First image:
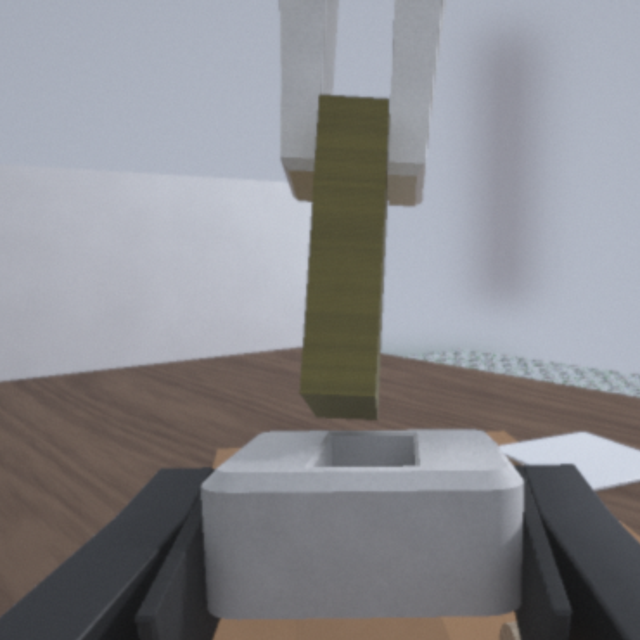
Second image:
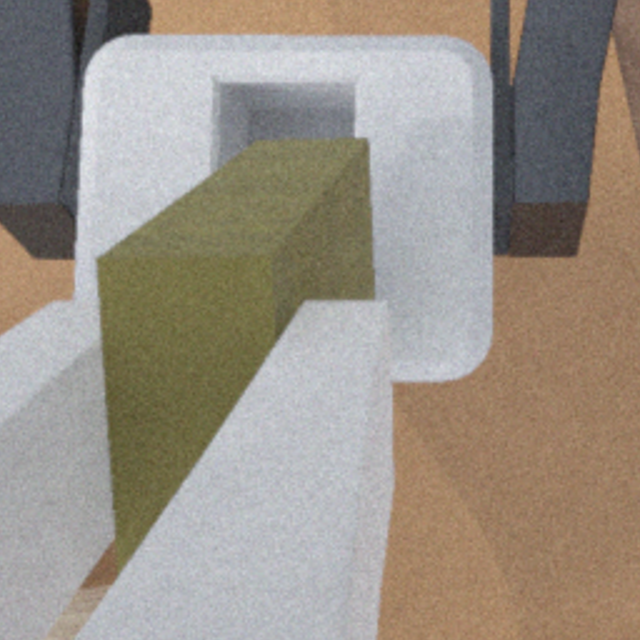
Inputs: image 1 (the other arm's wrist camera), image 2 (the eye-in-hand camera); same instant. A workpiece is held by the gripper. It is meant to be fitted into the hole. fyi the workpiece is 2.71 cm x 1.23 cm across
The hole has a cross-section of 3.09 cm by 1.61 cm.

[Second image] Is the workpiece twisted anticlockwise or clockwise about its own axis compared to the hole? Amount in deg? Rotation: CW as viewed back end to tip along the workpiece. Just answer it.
anticlockwise, 1°
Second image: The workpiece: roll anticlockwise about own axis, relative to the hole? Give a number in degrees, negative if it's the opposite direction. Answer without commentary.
1
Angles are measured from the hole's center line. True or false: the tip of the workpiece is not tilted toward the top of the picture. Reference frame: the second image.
False
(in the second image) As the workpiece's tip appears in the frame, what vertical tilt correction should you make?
Tip tilted down
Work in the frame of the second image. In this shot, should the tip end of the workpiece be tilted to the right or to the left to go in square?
It should be tilted to the left.
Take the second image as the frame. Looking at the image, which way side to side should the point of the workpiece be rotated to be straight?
Left
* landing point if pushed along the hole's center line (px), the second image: x=325, y=260
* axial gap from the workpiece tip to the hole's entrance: 6.1 mm
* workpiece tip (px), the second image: x=318, y=257
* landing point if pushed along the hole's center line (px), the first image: x=343, y=441
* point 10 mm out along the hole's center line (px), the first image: x=367, y=390
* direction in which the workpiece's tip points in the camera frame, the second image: [0.00, -0.14, 0.99]
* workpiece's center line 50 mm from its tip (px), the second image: x=205, y=425
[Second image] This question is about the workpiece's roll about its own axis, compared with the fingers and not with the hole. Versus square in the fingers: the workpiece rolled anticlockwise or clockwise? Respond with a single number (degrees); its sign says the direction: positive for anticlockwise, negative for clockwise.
1
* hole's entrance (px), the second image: x=284, y=211
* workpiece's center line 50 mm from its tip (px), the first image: x=356, y=153
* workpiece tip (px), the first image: x=342, y=408
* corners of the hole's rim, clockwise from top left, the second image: x=219, y=81, x=355, y=81, x=351, y=344, x=210, y=345
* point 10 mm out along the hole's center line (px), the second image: x=271, y=203
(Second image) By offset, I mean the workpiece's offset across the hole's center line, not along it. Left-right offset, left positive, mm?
-4.9 mm
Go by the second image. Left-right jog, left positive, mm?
4.9 mm
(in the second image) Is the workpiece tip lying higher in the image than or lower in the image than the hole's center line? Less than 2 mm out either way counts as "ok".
lower
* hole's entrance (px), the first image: x=368, y=446
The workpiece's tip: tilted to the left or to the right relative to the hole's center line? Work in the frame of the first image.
left
